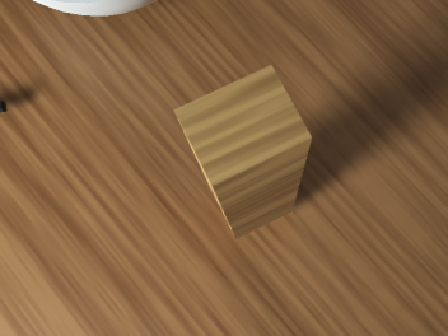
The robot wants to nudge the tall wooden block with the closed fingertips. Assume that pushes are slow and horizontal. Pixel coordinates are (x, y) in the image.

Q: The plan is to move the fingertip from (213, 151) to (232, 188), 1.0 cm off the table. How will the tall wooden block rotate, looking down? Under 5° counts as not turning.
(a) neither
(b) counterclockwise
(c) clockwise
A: b
